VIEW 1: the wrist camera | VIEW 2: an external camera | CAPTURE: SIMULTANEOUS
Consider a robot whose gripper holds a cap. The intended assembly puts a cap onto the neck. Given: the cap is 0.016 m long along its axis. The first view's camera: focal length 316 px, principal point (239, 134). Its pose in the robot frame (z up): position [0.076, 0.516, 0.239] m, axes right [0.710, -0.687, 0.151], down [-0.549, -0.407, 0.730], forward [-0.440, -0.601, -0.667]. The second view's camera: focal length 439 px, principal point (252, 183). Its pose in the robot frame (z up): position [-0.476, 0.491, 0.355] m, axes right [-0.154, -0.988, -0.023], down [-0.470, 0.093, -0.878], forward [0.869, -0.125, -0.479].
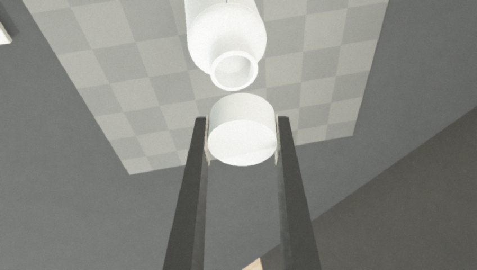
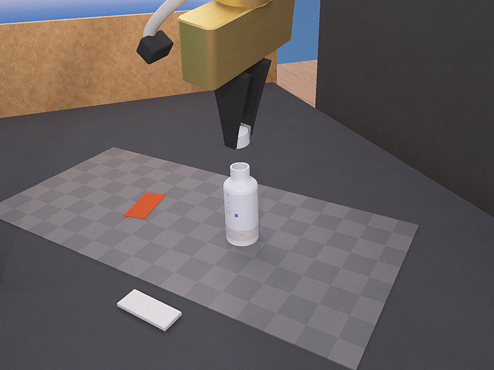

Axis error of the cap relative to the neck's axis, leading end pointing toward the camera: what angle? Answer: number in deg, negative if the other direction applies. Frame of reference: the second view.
-7
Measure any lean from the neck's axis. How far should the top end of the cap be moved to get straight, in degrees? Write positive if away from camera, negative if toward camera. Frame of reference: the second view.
+7°
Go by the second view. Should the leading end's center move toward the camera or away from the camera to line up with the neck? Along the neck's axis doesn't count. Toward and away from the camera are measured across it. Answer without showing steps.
away
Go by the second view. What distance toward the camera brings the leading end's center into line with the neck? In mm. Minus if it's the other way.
-1.0
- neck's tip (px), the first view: (234, 72)
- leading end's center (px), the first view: (242, 117)
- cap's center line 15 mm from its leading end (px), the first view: (242, 143)
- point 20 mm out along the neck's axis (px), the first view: (240, 97)
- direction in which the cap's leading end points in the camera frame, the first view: [0.01, -0.74, 0.68]
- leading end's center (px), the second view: (238, 142)
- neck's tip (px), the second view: (239, 166)
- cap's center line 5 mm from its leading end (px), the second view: (237, 139)
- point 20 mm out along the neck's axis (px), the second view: (239, 151)
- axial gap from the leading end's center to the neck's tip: 32.6 mm
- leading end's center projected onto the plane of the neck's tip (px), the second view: (239, 166)
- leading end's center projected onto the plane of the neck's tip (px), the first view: (232, 72)
